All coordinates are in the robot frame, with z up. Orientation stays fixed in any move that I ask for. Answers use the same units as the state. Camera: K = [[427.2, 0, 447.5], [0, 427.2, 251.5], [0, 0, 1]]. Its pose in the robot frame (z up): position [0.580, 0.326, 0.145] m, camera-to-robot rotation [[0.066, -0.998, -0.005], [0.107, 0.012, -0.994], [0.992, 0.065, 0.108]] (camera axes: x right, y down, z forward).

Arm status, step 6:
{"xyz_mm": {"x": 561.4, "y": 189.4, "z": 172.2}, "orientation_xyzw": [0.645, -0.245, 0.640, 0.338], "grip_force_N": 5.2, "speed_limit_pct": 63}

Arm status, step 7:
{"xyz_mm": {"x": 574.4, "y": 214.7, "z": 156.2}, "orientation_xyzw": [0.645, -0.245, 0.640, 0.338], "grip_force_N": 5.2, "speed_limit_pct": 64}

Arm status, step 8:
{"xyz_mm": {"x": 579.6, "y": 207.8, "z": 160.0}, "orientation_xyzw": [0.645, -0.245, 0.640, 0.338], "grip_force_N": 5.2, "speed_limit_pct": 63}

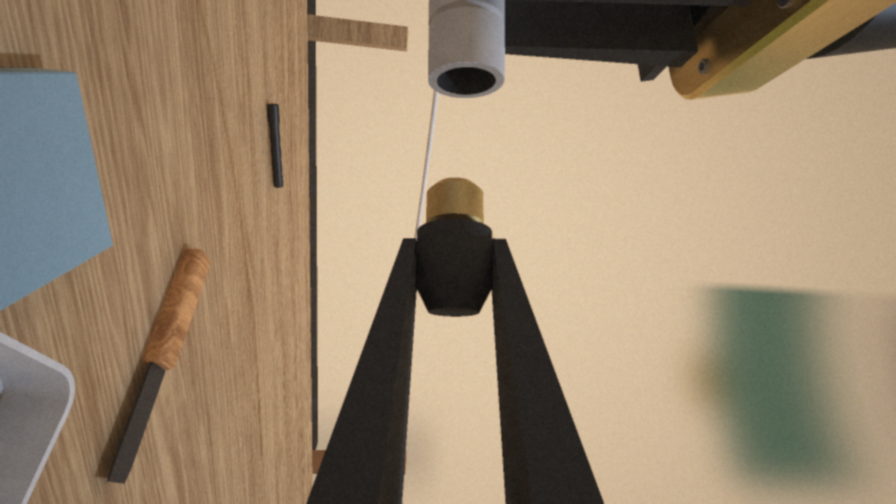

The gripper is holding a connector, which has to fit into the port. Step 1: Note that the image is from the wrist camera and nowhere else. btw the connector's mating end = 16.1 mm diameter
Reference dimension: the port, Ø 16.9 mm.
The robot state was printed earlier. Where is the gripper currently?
{"x": 579.6, "y": 207.8, "z": 160.0}

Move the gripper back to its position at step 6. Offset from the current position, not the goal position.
{"x": -18.2, "y": -18.4, "z": 12.2}

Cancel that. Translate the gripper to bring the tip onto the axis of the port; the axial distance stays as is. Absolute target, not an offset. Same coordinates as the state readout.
{"x": 580.0, "y": 210.3, "z": 162.7}
